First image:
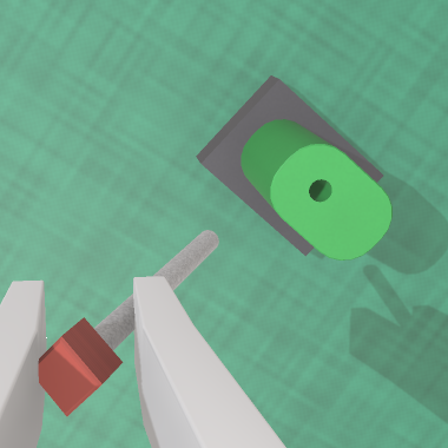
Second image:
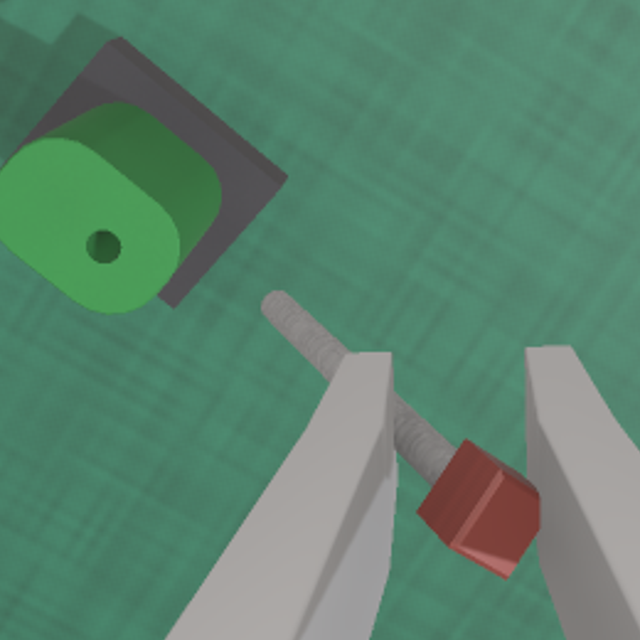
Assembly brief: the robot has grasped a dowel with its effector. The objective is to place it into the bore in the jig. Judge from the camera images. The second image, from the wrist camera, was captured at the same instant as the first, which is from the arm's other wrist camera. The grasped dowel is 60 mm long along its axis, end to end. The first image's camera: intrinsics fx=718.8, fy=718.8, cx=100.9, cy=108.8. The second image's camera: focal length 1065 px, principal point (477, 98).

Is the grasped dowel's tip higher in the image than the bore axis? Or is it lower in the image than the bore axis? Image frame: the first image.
Lower

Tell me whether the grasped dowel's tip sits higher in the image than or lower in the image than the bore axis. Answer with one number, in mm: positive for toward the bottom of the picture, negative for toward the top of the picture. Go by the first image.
+1.2

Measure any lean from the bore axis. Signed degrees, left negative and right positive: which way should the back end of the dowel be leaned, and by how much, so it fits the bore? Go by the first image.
+28°

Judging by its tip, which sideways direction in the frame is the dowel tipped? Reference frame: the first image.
Right

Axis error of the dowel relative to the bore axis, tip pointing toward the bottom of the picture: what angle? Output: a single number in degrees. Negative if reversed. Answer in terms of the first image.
+1

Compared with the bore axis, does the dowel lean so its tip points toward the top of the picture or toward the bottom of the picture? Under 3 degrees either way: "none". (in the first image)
none
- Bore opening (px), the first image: (320, 190)
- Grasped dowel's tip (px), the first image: (209, 239)
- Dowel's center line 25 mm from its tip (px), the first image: (163, 282)
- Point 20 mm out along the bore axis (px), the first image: (350, 216)
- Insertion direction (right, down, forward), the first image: [-0.03, -0.17, 0.99]
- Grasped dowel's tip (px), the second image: (275, 304)
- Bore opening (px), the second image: (103, 246)
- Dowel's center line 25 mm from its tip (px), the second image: (348, 374)
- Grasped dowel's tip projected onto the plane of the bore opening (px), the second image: (304, 237)
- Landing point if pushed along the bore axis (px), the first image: (187, 196)
